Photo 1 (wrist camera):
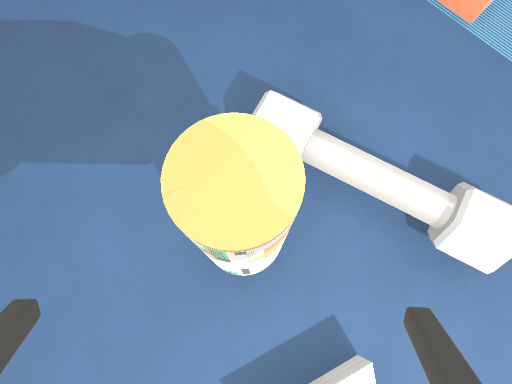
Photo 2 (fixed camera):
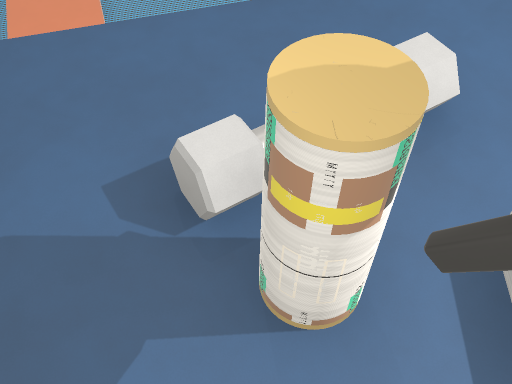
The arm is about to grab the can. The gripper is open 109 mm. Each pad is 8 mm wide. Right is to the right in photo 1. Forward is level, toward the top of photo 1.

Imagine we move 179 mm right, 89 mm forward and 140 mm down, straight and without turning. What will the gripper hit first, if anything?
The can

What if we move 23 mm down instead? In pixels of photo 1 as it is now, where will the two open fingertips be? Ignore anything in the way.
(74, 306) and (380, 313)
